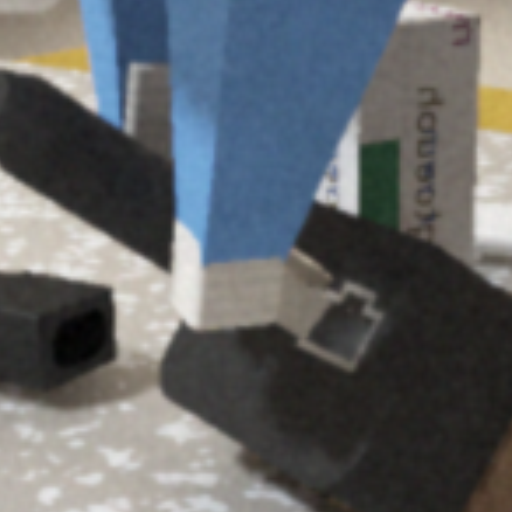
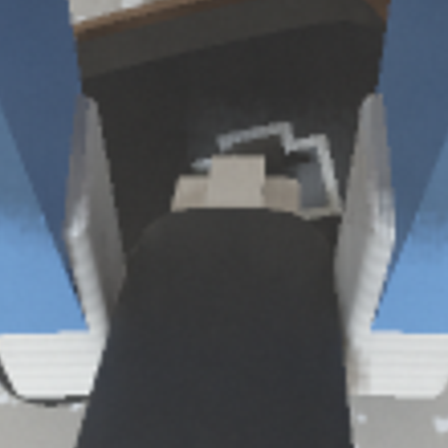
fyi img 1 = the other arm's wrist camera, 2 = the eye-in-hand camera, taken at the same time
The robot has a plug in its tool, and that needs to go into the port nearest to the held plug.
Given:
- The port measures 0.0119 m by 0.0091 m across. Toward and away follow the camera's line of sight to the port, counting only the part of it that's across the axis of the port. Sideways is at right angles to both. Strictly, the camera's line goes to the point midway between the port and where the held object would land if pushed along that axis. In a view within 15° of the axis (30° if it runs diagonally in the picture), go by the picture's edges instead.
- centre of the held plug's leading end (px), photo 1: (302, 303)
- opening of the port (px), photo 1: (339, 329)
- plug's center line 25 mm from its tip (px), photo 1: (172, 219)
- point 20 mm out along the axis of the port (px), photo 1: (239, 269)
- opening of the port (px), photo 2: (267, 187)
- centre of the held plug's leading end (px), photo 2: (238, 206)
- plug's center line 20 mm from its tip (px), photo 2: (230, 291)
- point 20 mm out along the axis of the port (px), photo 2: (273, 265)
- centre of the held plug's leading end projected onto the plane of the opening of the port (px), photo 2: (238, 186)
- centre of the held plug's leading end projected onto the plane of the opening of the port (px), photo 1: (330, 320)
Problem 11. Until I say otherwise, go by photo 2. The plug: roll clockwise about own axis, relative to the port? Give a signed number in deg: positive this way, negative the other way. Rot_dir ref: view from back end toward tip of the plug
14
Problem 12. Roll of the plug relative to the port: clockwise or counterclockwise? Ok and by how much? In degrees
14 degrees clockwise
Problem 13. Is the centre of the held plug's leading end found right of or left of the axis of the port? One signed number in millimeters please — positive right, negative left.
-3.0
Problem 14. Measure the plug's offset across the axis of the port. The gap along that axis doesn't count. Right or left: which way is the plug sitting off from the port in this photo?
left
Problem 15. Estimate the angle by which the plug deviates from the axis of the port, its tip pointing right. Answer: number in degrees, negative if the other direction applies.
2
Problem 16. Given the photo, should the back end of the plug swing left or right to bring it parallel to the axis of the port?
right
